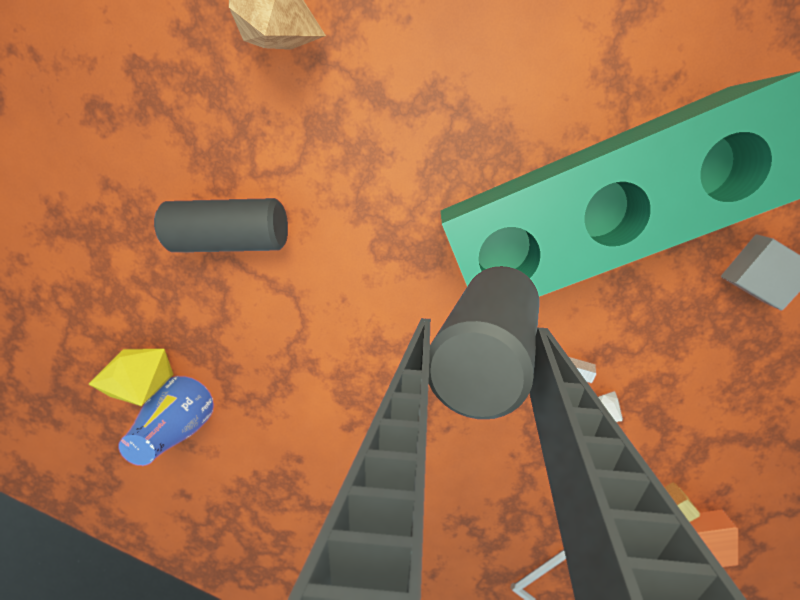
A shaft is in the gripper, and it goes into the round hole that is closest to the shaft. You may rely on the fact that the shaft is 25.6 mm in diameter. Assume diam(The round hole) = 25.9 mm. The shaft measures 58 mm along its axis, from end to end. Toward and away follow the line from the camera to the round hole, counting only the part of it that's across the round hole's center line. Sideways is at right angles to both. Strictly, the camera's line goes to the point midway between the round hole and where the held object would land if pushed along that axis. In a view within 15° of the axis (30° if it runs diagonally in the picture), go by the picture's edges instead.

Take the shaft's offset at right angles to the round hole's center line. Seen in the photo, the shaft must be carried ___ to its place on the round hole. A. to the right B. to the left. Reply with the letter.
A
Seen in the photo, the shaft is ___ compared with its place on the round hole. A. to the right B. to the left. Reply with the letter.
B
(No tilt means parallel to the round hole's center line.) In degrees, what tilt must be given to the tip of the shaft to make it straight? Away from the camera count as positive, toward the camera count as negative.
-8°
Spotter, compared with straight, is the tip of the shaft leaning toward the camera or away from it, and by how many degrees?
Away from the camera, 8°
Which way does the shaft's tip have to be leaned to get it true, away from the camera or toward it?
Toward
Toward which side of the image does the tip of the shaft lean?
Right
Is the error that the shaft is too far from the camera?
Yes
